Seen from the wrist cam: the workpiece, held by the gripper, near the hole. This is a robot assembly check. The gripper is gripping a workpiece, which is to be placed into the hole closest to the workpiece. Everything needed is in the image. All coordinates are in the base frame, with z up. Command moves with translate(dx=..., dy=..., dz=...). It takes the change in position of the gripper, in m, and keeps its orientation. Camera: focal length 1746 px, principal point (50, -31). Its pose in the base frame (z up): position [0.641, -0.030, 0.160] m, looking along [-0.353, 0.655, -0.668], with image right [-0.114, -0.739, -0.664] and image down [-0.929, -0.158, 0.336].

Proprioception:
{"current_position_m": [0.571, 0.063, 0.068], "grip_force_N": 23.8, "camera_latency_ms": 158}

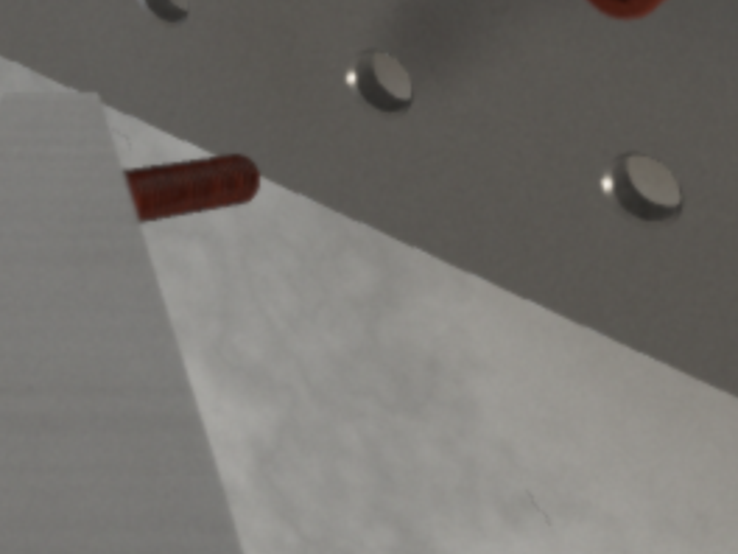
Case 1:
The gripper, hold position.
translate(dx=0.000, dy=0.000, dz=0.000)
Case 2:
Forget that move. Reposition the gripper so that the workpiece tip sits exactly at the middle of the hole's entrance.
translate(dx=0.005, dy=-0.006, dz=-0.016)
